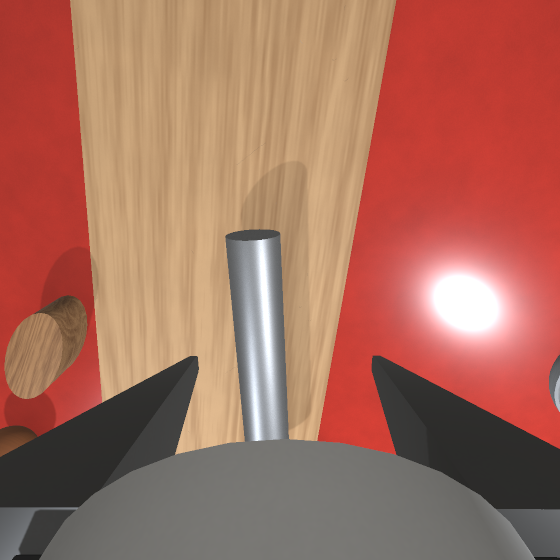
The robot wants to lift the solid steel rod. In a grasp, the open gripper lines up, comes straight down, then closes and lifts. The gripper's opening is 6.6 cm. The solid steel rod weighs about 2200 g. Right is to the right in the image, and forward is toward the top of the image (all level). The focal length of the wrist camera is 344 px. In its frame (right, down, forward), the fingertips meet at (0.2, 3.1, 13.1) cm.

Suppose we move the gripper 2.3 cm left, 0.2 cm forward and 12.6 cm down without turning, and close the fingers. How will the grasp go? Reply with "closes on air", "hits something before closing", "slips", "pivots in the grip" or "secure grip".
slips

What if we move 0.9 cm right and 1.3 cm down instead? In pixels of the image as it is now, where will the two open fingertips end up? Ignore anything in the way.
(228, 345) and (387, 345)

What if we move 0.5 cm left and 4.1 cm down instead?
(207, 315) and (340, 315)

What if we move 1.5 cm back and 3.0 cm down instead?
(215, 355) and (353, 355)

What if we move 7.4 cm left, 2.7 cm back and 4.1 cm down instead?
(78, 361) and (204, 361)

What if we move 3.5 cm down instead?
(215, 321) and (354, 321)

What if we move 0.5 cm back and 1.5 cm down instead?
(207, 352) and (362, 351)

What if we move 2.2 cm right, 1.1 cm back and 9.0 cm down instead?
(267, 298) and (370, 298)

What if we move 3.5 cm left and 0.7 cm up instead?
(99, 372) and (280, 371)
